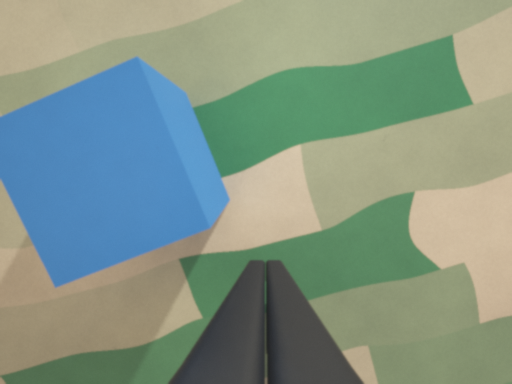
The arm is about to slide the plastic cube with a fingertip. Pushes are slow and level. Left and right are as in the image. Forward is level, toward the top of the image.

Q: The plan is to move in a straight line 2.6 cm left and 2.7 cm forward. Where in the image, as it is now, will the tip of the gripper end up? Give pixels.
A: (183, 191)

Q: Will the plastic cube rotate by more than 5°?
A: Yes.

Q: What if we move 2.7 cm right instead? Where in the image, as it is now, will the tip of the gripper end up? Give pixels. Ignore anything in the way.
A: (351, 276)

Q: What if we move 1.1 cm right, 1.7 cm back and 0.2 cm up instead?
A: (298, 328)

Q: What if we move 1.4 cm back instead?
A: (265, 316)

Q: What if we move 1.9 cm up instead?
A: (265, 304)

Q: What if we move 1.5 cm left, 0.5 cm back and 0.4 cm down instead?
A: (222, 283)
